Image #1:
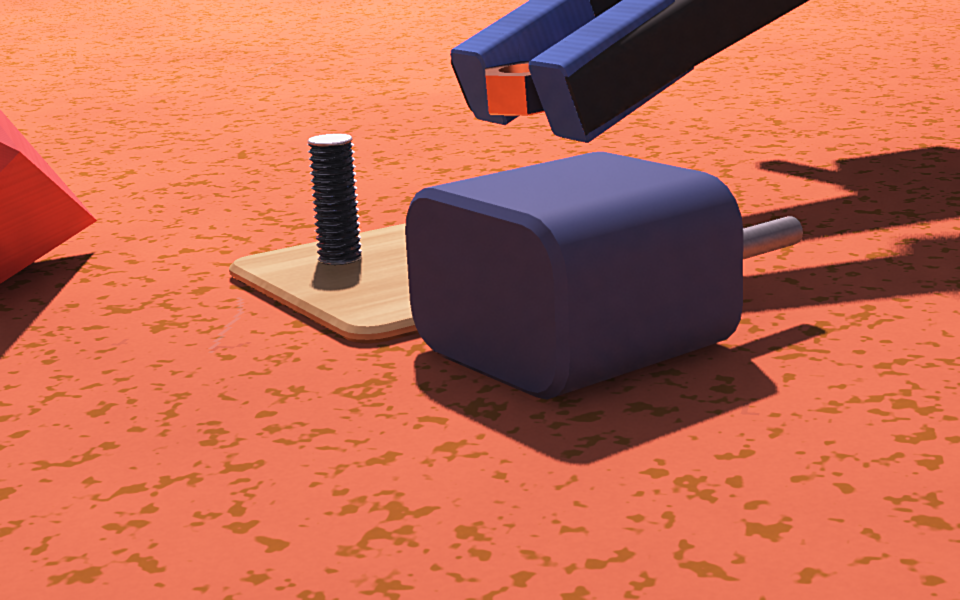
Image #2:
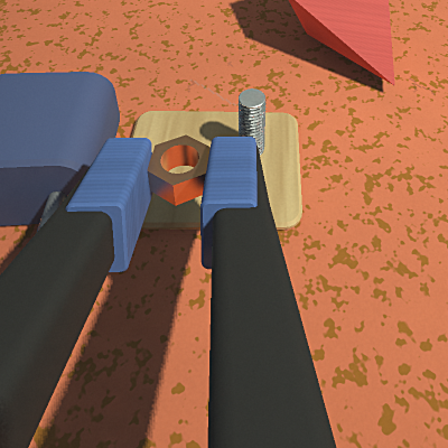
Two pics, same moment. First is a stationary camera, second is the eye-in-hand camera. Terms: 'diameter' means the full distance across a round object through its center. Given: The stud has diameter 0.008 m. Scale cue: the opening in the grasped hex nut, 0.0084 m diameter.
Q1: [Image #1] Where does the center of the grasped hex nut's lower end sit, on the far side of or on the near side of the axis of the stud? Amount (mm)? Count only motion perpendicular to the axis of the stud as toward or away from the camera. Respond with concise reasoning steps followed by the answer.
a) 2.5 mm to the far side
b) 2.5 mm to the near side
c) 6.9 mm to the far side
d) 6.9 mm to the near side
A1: Image #1: leading end at (525, 107), stud at (330, 138)
Image #2: leading end at (182, 179), stud at (252, 97)
Let g be the gap along the axis, d the offset away from image #1's camera, and s the offset to the right in image #1
s ≈ 33.9 mm
In image #1 it looks 2.9 mm out along the axis: 0.98 g + 0.19 d - 0.01 s = 2.9
In image #2 it looks -15.8 mm across the axis (right is positive): 0.85 d - 0.53 s = -15.8
Solving: g = 2.8 mm, d = 2.5 mm
Final answer: a
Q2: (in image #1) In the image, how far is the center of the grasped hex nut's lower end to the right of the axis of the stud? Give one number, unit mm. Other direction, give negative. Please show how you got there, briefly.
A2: Leading end at (525, 107), stud at (330, 138)
Gap along the axis ≈ 2.9 mm
Pushed straight on, it lands at (526, 124)
Its miss has a component of 196.9 px right
Scale that way ≈ 5.81 px/mm
Offset = 196.9 / 5.81 = 33.9 mm
Final answer: 33.9
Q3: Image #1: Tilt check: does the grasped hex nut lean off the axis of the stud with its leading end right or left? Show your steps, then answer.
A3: Leading end at (525, 107)
10 mm back along its center line: (521, 49)
If it were straight, that would be at (523, 49)
The difference has a component of 2.4 px left
At about 5.86 px/mm, that's 2.4 / 5.86 = 0.4 mm
Its rear end leans asin(0.4 / 10) = 2° that way, so its leading end points right
Final answer: right
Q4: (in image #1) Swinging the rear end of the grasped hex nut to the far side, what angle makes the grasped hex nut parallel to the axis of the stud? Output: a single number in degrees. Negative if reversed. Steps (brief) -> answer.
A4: If it were straight, the grasped hex nut would be seen about 80° from end-on
It's seen about 78° from end-on
Its rear end leans 80 - 78 = 2° to the near side, so its leading end points to the far side
Final answer: 2
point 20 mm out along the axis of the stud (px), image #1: (320, 19)
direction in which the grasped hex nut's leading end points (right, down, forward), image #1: [0.09, 0.94, 0.33]
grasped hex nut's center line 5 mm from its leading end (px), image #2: (180, 164)
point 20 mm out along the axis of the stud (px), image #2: (252, 40)
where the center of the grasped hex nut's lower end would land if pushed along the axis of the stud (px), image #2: (183, 187)
